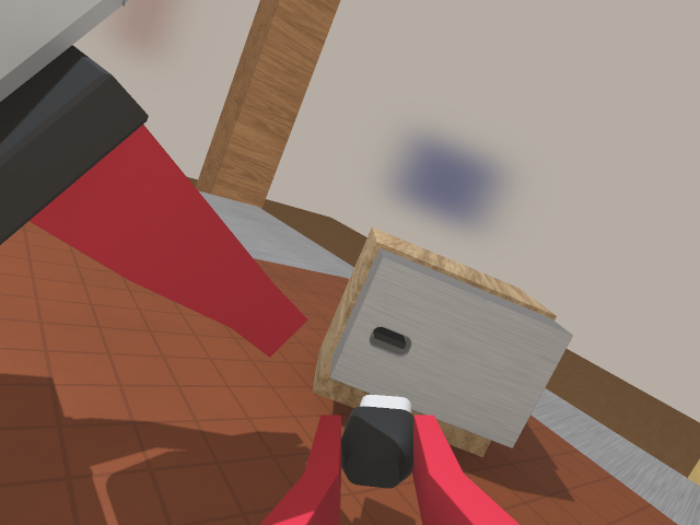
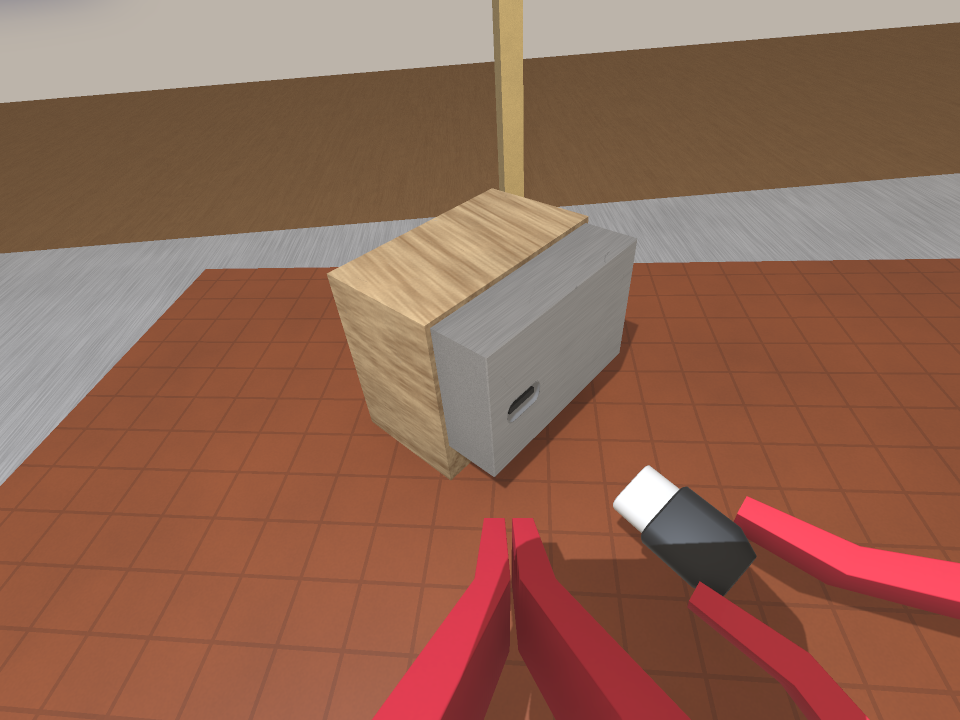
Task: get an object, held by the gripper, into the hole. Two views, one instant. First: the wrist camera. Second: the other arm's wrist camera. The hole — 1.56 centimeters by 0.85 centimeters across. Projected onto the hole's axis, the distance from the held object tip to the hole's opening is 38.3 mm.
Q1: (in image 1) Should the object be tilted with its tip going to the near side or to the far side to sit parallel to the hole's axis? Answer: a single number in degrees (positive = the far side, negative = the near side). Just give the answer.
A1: -3.4
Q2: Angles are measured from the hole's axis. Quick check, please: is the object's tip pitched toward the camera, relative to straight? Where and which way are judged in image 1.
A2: No
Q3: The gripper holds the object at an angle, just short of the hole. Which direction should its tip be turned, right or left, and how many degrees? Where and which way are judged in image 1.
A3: Left, 9.5 degrees
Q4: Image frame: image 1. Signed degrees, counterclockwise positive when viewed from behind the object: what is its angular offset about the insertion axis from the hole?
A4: +22.6
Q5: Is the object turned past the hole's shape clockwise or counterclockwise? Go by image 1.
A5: counterclockwise
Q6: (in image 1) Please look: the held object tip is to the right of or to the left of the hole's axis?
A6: left
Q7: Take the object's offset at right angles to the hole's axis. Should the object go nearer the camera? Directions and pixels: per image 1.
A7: Yes
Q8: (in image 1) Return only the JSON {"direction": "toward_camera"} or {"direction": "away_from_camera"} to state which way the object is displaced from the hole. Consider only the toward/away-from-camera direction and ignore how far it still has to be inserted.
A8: {"direction": "away_from_camera"}
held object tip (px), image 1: (386, 407)
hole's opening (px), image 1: (390, 341)
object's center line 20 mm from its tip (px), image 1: (378, 444)
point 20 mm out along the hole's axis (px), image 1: (395, 363)
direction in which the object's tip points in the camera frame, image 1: [0.17, -0.17, 0.97]
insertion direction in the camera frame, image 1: [0.00, -0.20, 0.98]
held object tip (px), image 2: (631, 486)
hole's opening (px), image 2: (524, 401)
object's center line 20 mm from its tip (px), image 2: (695, 540)
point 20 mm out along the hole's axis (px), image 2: (579, 433)
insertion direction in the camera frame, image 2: [-0.74, -0.40, 0.53]
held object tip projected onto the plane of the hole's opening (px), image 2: (520, 420)
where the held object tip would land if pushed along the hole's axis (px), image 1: (378, 356)
